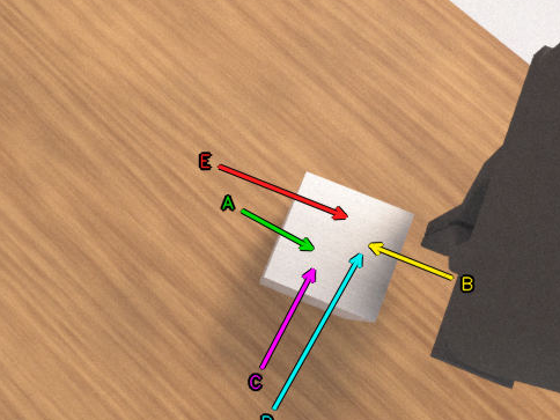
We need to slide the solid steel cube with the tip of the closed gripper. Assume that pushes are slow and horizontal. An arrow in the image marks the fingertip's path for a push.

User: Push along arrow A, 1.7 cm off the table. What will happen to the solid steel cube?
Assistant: It slides along with almost no turn.
